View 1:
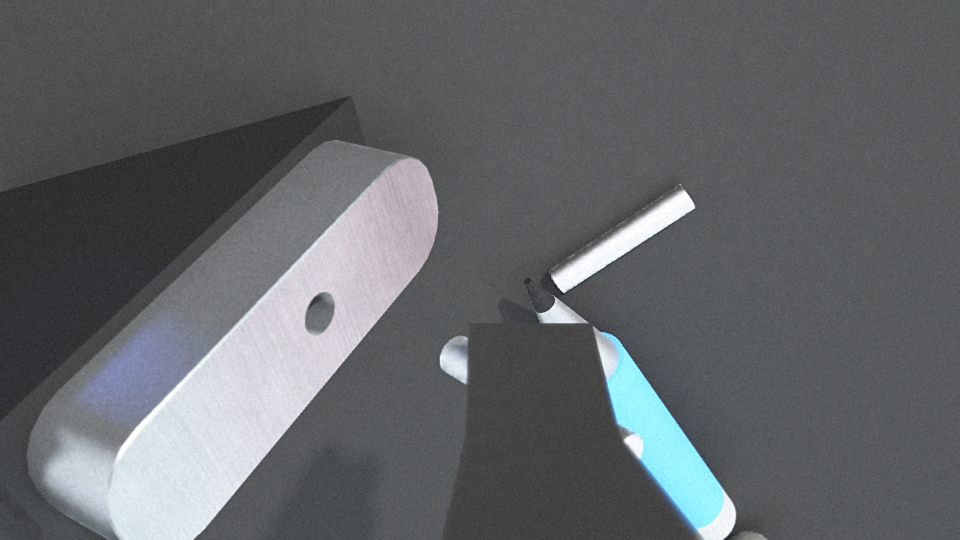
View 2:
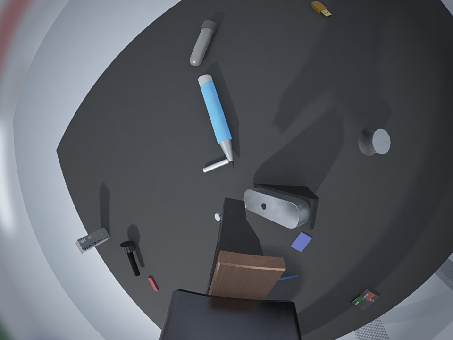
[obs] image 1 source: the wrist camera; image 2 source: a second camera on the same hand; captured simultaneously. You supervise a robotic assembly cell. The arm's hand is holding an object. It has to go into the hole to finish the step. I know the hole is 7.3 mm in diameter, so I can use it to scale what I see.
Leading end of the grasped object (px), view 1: (453, 353)
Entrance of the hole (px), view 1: (320, 313)
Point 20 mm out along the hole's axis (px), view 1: (422, 348)
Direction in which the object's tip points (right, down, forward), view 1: [-0.68, -0.33, 0.65]
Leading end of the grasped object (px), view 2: (243, 205)
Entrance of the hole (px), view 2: (263, 206)
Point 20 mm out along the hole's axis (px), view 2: (248, 209)
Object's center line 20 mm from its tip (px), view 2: (229, 212)
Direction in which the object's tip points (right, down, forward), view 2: [0.71, -0.14, 0.69]
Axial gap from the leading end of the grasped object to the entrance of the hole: 23 mm
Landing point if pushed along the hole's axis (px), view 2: (261, 202)
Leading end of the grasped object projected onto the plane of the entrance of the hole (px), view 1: (338, 314)
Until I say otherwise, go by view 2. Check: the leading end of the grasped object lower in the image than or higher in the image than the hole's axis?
Higher
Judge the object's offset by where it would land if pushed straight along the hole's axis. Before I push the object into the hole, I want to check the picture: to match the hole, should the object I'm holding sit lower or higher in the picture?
lower
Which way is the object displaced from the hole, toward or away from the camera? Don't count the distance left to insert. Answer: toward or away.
away
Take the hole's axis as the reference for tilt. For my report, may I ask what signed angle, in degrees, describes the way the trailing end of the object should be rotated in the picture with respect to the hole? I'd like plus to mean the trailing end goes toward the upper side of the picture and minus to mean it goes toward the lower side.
+10°
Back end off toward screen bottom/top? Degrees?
Toward screen bottom, 10°
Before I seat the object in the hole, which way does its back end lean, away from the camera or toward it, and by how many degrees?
Toward the camera, by 12 degrees.
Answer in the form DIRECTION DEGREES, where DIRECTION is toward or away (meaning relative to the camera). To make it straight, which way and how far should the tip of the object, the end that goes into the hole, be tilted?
toward 12
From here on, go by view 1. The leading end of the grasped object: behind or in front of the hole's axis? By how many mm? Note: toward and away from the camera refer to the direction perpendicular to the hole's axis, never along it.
5 mm behind
